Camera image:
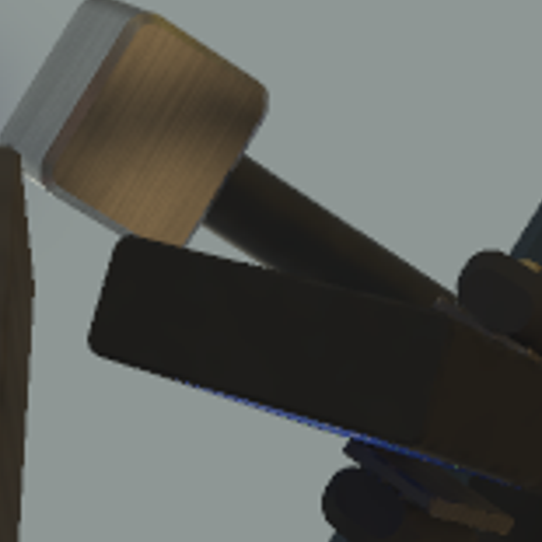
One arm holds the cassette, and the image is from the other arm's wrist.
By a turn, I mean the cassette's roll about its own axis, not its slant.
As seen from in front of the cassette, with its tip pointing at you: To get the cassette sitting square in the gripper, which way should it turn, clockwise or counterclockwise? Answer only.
Clockwise
